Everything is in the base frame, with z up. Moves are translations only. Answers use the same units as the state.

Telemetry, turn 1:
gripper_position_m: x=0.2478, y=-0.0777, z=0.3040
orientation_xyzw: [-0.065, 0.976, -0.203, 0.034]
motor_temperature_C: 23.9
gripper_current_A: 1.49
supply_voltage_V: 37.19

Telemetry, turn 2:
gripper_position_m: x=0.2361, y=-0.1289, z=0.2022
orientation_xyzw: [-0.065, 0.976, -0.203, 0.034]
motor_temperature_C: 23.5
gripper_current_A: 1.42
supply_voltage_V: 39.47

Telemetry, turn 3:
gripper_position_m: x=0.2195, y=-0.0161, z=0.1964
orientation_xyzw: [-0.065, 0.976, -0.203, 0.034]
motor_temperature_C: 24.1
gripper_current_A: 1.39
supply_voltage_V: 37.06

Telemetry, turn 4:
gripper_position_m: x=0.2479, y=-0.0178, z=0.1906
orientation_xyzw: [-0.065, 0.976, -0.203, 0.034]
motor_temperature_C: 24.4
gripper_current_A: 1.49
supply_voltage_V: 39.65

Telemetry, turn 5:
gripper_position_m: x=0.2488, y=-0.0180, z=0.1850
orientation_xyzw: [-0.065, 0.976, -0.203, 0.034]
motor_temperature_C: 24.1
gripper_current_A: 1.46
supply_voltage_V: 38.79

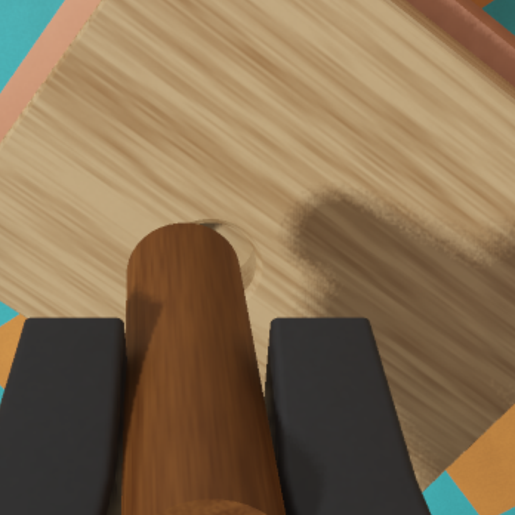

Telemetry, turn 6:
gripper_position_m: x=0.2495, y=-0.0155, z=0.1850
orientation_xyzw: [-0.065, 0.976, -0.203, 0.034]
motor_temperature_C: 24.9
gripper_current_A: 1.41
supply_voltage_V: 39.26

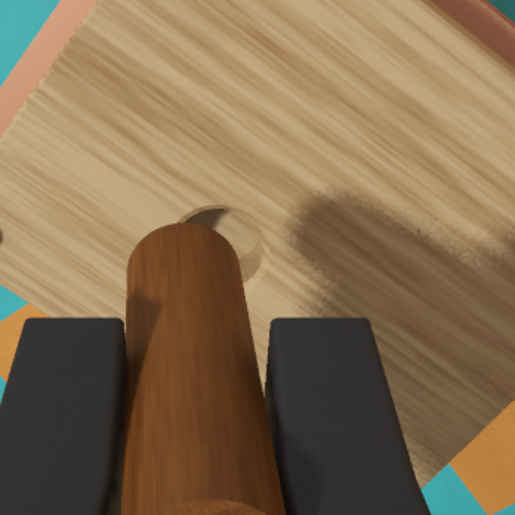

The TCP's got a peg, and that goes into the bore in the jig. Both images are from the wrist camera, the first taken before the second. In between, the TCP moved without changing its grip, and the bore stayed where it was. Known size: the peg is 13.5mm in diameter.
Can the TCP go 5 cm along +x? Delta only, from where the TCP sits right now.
x=0.0500, y=0.0000, z=0.0000
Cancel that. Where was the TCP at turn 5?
x=0.2488, y=-0.0180, z=0.1850
